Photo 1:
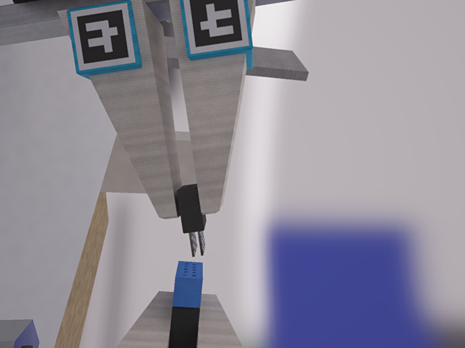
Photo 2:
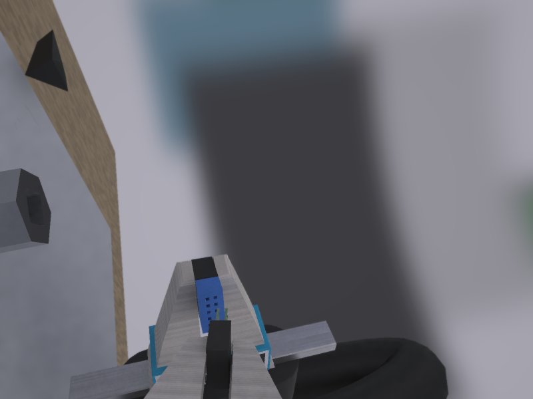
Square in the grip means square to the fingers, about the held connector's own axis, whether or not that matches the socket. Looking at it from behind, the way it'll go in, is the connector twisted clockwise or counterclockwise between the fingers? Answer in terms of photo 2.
counterclockwise
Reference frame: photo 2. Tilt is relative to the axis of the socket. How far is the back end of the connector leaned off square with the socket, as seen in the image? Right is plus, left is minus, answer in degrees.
-14°
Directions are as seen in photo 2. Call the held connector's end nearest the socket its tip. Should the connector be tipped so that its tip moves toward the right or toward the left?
Its tip should move toward the left.
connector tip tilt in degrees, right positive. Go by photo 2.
14
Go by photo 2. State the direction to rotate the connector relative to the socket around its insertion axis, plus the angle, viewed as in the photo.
counterclockwise, 3°
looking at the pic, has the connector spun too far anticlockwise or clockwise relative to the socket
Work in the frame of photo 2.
clockwise
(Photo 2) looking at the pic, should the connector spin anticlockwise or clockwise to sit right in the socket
anticlockwise
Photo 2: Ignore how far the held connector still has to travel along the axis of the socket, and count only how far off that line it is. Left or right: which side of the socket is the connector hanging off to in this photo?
right
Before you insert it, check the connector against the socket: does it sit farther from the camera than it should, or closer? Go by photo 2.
Farther
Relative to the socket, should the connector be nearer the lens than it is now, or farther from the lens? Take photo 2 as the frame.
Nearer
